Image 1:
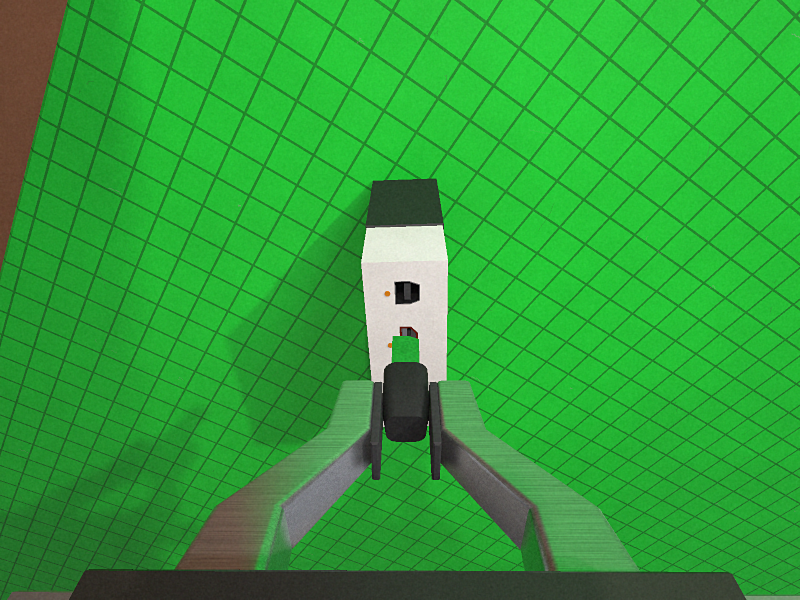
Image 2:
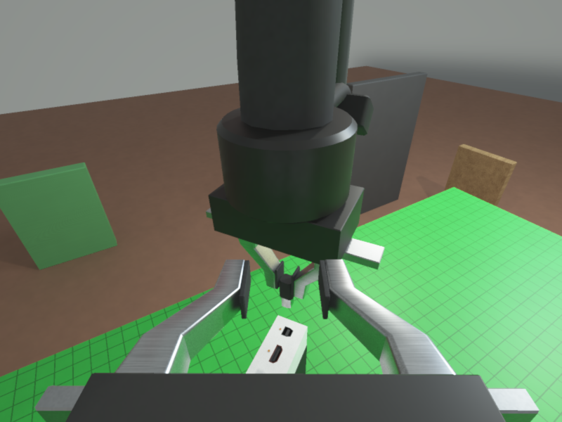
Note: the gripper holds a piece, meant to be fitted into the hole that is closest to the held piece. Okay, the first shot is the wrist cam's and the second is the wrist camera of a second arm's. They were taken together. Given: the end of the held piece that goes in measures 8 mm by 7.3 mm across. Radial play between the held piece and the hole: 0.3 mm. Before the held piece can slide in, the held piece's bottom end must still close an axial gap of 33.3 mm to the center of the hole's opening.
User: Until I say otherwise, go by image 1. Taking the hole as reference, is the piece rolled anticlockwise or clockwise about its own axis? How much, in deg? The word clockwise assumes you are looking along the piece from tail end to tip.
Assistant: 2° clockwise

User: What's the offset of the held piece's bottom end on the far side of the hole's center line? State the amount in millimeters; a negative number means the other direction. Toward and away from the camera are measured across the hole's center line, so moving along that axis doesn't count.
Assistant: -2.6

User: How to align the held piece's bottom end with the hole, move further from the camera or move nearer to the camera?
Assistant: further

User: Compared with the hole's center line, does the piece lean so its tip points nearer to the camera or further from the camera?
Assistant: nearer

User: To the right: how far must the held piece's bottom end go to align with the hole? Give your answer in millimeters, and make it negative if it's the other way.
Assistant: 0.6
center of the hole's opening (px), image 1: (407, 292)
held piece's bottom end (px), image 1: (405, 346)
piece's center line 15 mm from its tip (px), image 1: (405, 384)
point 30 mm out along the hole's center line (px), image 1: (407, 346)
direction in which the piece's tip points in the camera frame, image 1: [0.01, -0.57, 0.82]
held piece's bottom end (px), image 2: (288, 303)
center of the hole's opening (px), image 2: (287, 332)
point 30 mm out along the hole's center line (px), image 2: (287, 309)
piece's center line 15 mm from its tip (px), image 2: (287, 291)
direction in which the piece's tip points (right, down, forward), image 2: [0.04, 0.80, 0.59]
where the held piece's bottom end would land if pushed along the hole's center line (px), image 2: (288, 329)
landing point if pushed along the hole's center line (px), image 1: (405, 286)

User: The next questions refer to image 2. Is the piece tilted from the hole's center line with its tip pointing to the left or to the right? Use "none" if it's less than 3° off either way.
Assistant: none
